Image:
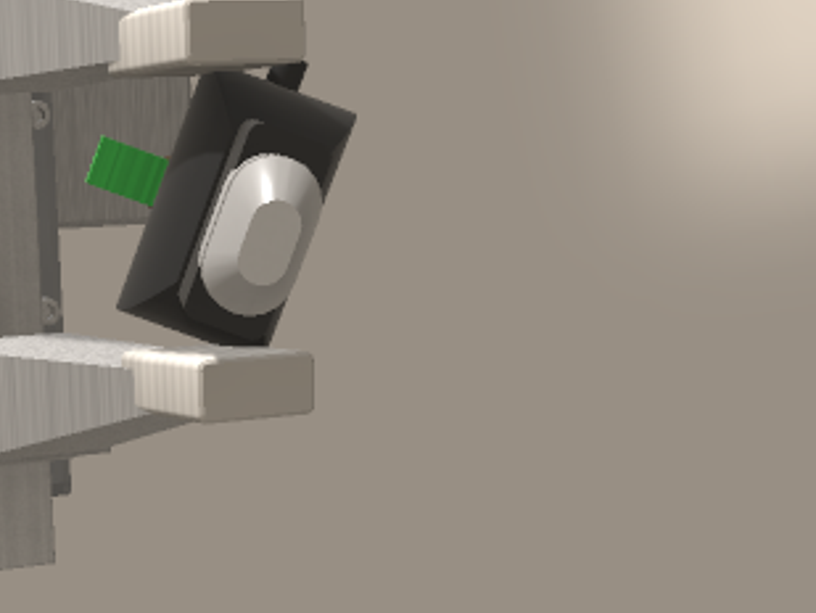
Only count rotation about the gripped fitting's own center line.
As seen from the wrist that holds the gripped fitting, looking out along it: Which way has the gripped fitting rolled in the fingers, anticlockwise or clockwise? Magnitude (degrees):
23° anticlockwise
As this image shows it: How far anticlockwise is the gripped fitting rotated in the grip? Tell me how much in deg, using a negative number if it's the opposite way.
-23
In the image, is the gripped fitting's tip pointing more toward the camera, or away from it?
Toward
